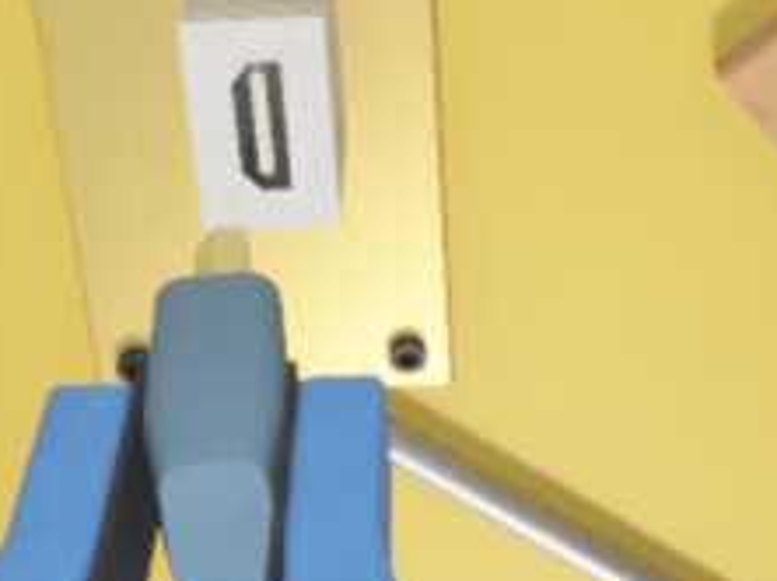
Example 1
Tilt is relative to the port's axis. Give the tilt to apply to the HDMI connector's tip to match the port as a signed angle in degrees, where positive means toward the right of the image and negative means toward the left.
+4.3°
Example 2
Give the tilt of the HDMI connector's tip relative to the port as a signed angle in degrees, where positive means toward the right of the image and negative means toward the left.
-4.3°
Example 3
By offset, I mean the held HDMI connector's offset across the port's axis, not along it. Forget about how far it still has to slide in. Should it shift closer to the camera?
Yes
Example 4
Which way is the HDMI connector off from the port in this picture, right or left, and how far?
Left, 0.6 mm
